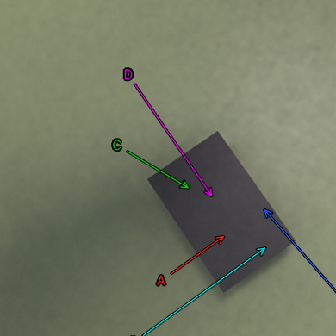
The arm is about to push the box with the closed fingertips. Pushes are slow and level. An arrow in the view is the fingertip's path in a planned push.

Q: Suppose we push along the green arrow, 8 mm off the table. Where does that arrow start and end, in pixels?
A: From (127, 151) to (187, 187)

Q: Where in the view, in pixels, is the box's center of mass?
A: (224, 210)

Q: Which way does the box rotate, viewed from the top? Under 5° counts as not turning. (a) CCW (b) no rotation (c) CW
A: b
